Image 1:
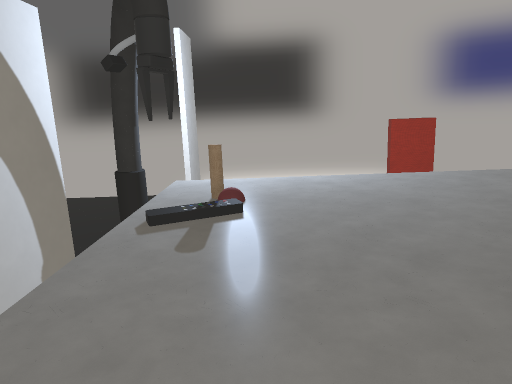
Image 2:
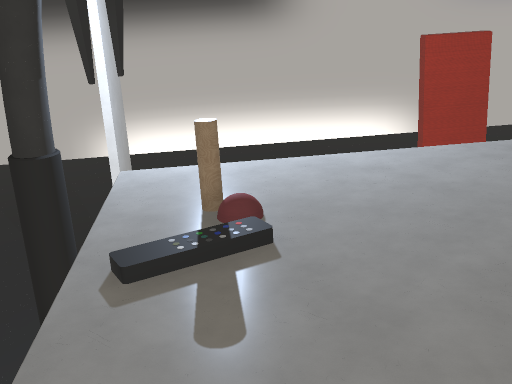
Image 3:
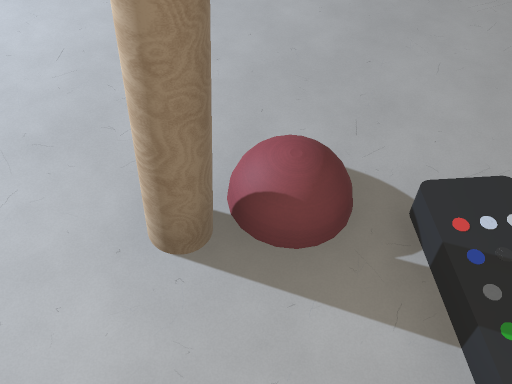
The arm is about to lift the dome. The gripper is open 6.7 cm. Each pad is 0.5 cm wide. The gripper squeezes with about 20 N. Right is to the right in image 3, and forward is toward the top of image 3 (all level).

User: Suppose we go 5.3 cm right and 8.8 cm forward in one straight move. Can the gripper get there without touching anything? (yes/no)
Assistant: yes
